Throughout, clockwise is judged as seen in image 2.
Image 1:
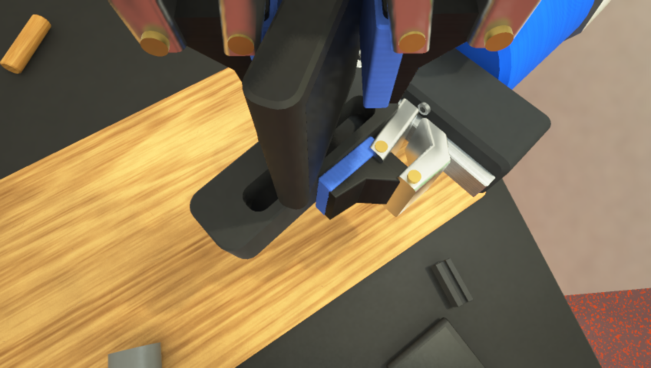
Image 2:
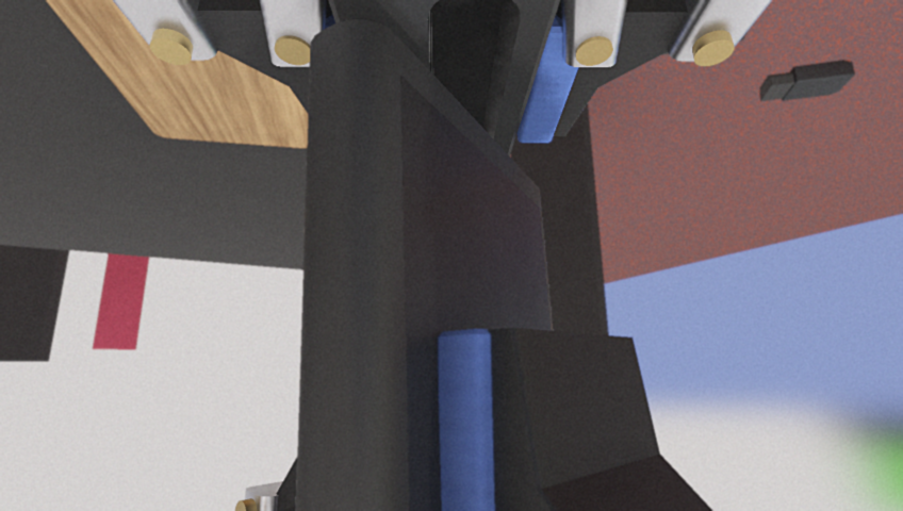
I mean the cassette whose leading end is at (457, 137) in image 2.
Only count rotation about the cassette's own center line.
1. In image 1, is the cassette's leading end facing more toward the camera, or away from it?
away
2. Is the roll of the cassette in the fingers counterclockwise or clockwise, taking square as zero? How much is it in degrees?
clockwise, 19°
